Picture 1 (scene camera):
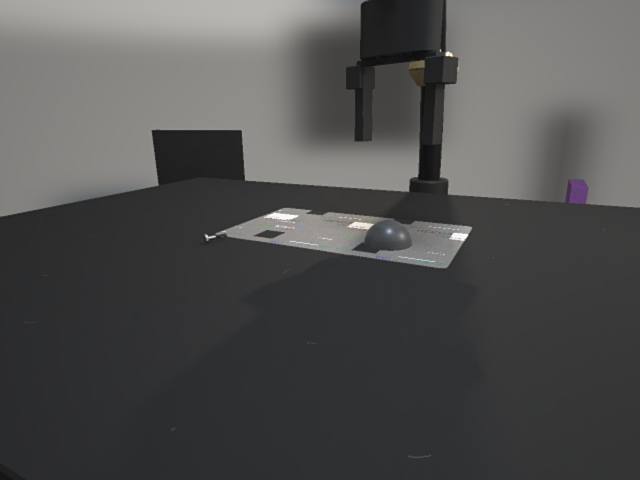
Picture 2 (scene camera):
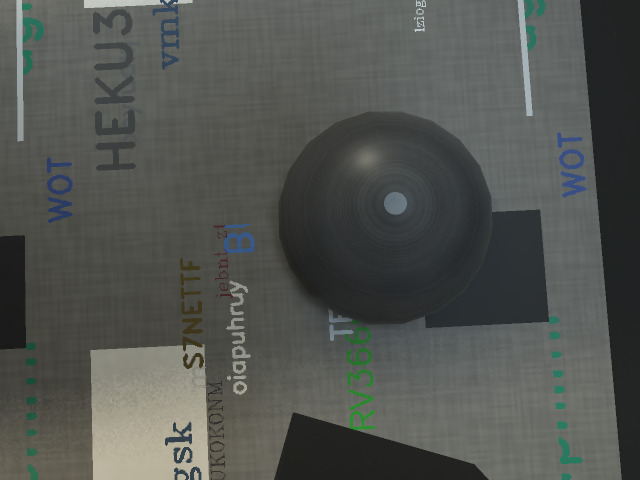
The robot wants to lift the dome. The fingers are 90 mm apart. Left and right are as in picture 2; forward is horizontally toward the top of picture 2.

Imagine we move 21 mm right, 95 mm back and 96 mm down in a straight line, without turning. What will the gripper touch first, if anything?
Nothing
